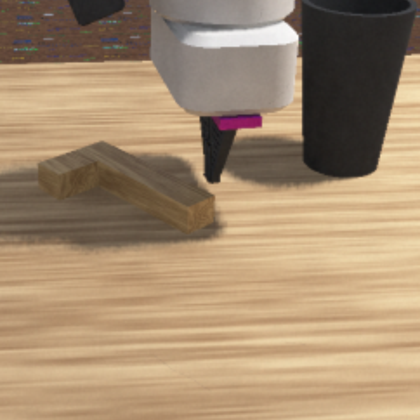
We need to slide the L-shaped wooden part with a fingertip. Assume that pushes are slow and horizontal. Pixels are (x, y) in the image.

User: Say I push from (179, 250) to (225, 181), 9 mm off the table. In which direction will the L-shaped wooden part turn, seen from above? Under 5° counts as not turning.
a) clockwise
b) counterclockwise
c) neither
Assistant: b
